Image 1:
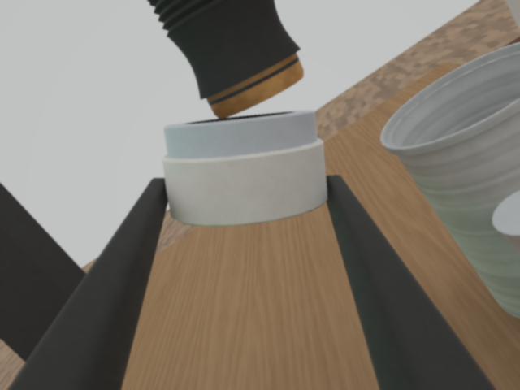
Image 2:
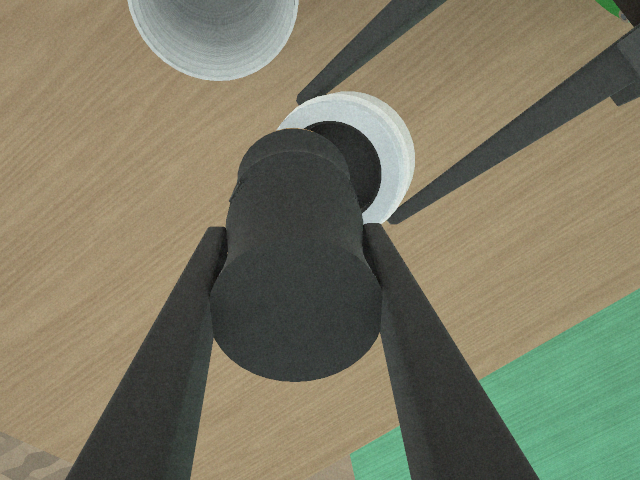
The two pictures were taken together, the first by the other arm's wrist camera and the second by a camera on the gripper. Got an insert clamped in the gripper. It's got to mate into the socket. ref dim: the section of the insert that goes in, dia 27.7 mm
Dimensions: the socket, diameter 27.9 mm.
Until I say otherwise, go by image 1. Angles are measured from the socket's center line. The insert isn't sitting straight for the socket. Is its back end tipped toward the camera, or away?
Toward
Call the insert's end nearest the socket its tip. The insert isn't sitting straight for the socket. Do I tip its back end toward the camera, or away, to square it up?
Away
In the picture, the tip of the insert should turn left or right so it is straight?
left
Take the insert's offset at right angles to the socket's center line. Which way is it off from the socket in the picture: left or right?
Right
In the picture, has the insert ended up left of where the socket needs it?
No
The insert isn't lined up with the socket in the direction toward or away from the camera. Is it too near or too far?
Too far
